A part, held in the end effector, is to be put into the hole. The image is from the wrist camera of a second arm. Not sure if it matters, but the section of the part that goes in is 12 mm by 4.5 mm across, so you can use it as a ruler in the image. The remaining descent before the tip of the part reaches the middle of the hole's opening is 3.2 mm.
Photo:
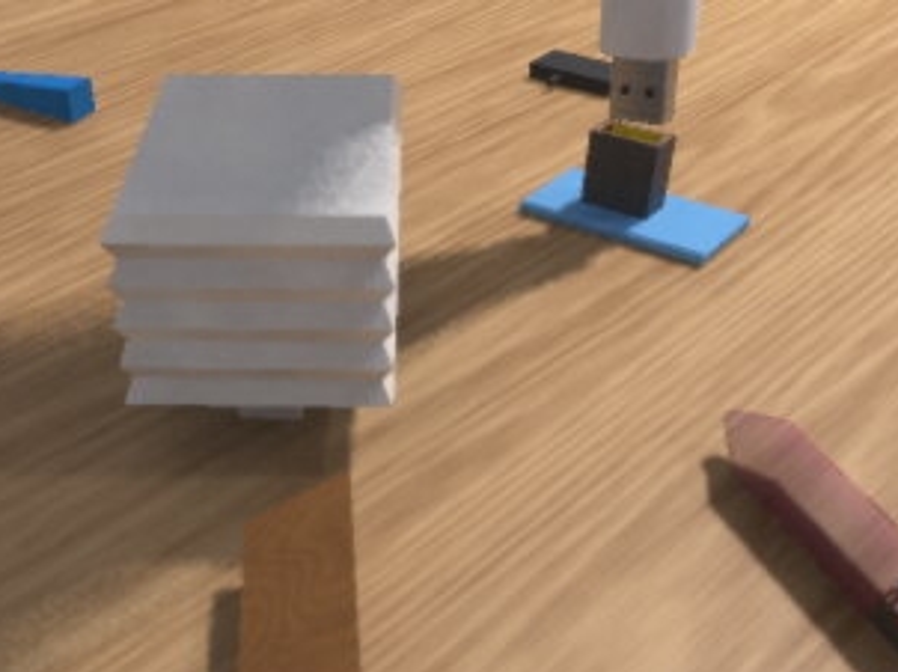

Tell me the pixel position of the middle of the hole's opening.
(633,132)

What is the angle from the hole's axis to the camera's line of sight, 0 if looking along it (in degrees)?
69

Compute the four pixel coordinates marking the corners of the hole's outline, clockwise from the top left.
(600,129), (611,122), (666,135), (655,143)

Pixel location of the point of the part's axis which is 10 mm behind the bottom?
(645,63)

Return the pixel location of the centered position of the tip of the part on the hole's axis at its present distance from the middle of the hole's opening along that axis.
(635,116)

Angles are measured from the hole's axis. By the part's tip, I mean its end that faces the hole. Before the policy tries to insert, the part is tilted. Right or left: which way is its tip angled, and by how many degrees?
Right, 5 degrees

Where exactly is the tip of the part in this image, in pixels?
(640,119)

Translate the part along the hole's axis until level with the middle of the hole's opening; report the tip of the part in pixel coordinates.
(638,135)

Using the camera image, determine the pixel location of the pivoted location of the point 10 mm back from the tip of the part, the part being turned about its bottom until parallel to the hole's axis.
(649,64)

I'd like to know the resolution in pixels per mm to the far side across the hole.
2.0
